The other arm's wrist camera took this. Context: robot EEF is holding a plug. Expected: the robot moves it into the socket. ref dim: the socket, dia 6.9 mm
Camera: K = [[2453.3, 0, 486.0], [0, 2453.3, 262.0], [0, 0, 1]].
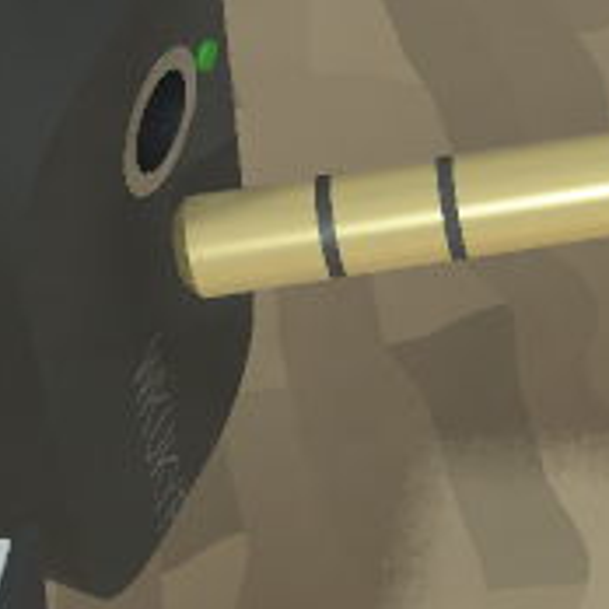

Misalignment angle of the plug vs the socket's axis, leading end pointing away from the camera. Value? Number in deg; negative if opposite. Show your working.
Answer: If it were straight, the plug would be seen about 70° from end-on
It's seen about 79° from end-on
Its tail end leans 79 - 70 = 9° away from the camera, so its leading end points toward the camera
=> -9
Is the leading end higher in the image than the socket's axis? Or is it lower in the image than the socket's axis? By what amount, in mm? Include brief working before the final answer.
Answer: Leading end at (181, 249), socket at (160, 121)
Gap along the axis ≈ 3.9 mm
Pushed straight in, it lands at (125, 231)
Its miss has a component of 115.0 px down in the image
Scale that way ≈ 16.12 px/mm
Offset = 115.0 / 16.12 = 7.1 mm
=> lower, 7.1 mm
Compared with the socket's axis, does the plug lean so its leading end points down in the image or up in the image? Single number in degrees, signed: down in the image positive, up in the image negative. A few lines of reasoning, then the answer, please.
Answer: Leading end at (181, 249)
20 mm back along its center line: (501, 200)
If it were straight, that would be at (482, 347)
The difference has a component of 146.7 px up in the image
At about 16.54 px/mm, that's 146.7 / 16.54 = 8.9 mm
Its tail end leans asin(8.9 / 20) = 26° that way, so its leading end points down in the image
=> 26
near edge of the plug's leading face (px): (174, 245)
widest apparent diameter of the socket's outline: 110 px
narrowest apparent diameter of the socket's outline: 40 px
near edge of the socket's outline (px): (141, 114)
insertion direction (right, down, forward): [-0.93, -0.30, 0.23]
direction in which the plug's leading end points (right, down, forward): [-0.99, 0.15, 0.07]
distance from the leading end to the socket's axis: 7.1 mm
